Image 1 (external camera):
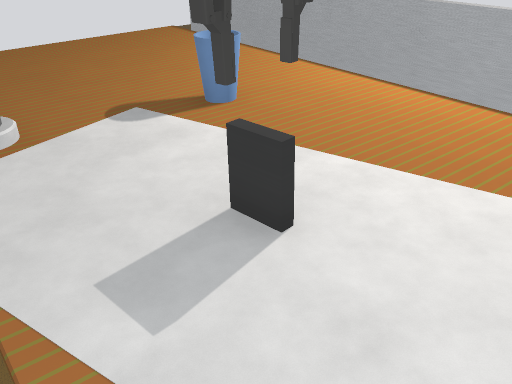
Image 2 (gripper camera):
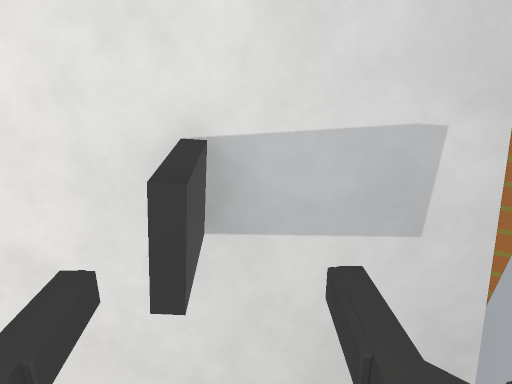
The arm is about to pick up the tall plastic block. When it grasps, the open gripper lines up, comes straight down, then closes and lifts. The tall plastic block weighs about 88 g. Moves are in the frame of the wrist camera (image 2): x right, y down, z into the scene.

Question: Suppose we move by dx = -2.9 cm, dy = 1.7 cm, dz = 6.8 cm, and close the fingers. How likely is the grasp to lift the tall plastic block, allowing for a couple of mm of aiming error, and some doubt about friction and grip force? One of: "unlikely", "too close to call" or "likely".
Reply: too close to call

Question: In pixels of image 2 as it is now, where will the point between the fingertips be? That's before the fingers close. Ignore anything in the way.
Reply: (167, 284)
